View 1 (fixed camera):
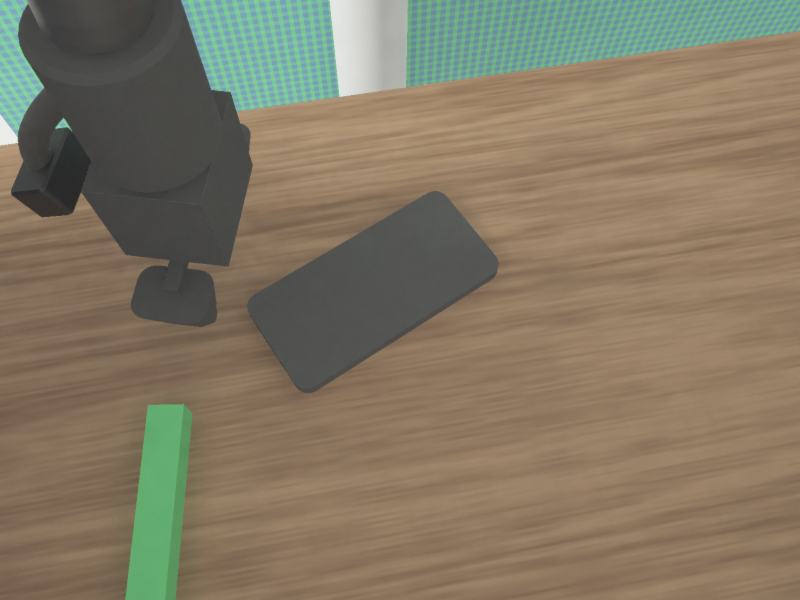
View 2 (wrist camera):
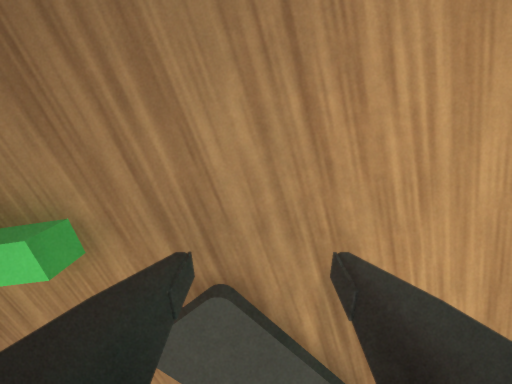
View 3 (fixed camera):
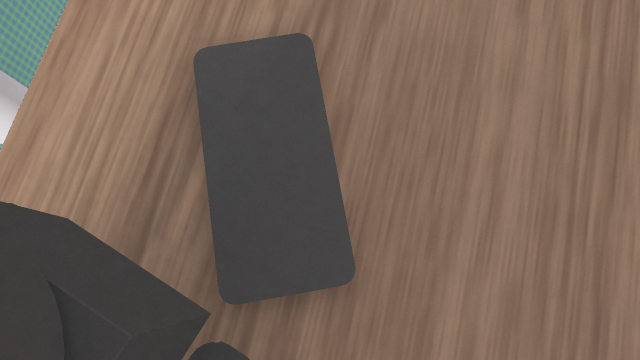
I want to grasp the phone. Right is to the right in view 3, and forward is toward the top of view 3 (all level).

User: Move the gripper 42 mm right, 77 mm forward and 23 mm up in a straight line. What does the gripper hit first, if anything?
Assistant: Nothing
